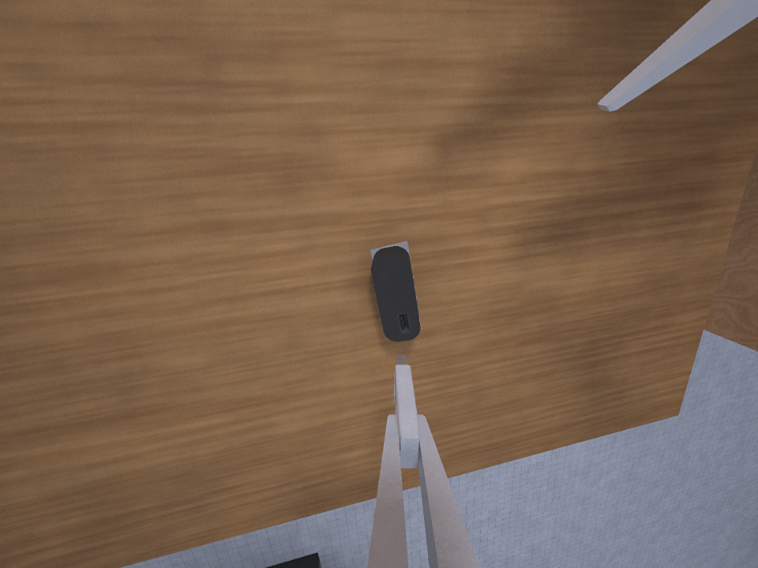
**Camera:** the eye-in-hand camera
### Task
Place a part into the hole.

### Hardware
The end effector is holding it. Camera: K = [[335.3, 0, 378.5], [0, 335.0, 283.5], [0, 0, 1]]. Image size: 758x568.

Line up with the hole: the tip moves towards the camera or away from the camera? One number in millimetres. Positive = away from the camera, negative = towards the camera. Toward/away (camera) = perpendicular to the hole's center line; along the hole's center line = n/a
-0.9

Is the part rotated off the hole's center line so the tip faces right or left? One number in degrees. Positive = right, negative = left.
-2.9

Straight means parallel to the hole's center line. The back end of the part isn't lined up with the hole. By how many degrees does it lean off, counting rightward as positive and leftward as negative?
+2.9°

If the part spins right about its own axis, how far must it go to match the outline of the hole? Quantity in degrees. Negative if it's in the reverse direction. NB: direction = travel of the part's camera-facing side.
-11.1

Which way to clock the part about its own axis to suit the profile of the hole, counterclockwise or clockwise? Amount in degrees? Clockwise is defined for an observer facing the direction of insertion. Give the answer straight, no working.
Counterclockwise, 11.1 deg

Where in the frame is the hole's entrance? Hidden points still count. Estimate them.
(404, 323)

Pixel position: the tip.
(400, 364)

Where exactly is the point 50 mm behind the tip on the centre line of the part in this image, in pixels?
(408, 444)

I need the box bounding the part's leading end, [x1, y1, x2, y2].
[395, 354, 405, 373]

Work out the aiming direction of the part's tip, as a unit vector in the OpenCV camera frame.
[0.00, -0.38, 0.92]

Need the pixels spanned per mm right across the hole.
1.6

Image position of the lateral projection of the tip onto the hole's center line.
(405, 362)

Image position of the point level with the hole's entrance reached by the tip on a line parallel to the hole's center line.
(400, 324)

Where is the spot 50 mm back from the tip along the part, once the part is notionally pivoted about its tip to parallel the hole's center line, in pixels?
(401, 444)
